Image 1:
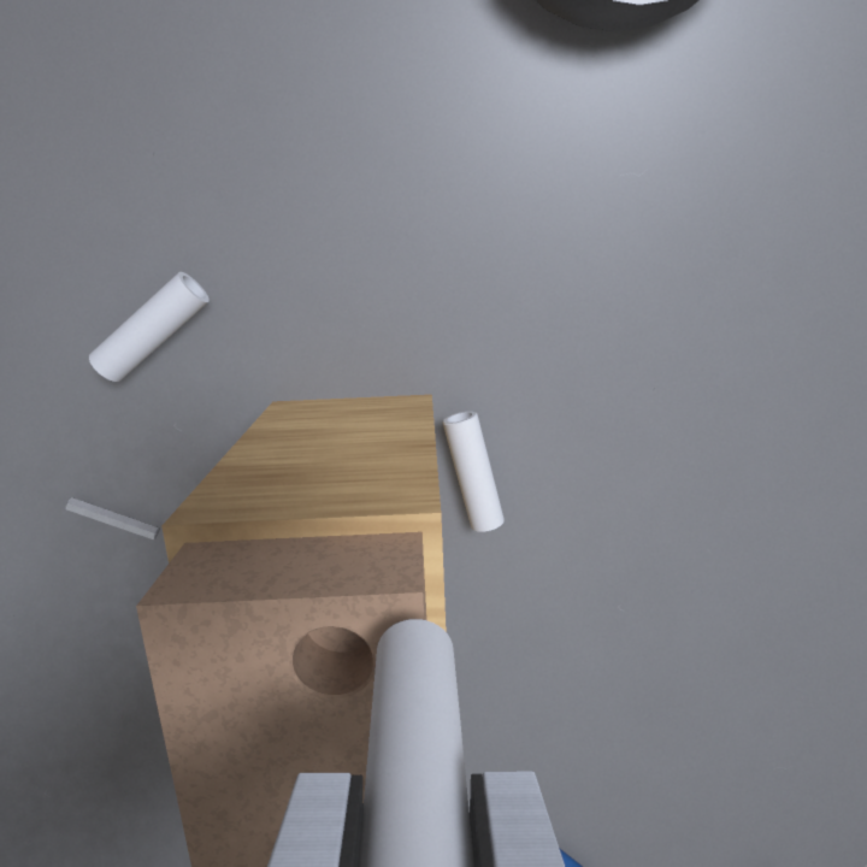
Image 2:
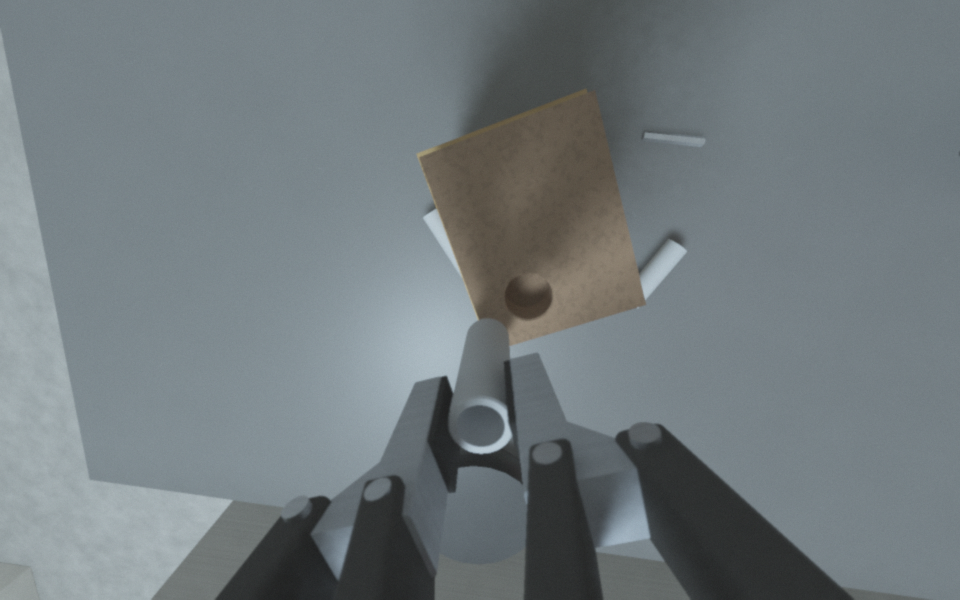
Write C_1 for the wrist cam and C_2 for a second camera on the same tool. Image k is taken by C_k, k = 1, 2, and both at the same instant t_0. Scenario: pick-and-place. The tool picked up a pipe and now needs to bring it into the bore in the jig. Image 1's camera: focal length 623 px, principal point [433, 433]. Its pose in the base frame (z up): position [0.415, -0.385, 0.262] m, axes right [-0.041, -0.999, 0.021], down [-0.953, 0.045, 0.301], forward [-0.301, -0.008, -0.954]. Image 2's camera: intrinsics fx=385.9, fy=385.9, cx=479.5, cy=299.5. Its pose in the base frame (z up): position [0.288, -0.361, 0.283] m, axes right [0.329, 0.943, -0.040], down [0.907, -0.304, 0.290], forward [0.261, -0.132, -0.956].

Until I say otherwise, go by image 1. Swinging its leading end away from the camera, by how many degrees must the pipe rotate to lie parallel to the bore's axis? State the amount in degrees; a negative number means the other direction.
0
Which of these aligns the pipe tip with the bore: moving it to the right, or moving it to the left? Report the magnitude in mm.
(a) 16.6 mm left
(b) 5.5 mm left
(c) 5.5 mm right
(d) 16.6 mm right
a
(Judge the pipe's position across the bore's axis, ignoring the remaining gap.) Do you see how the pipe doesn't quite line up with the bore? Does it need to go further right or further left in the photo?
It needs to go further left.
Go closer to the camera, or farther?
Farther.
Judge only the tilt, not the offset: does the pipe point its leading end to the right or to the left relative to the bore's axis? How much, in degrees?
left, 1°
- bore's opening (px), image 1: [332, 663]
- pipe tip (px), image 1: [415, 652]
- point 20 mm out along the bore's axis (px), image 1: [318, 734]
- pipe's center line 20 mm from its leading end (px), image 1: [415, 728]
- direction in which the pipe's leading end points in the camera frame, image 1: [-0.03, -0.30, 0.95]
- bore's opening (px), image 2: [528, 296]
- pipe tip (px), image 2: [487, 338]
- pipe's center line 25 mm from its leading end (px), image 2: [485, 371]
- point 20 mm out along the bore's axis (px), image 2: [533, 315]
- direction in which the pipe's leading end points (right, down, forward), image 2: [0.05, -0.29, 0.96]
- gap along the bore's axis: 7.9 mm
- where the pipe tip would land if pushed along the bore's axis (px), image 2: [488, 330]
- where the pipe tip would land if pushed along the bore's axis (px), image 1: [415, 628]
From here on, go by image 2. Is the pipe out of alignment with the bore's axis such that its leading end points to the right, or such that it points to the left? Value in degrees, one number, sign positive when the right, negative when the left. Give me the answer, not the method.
1
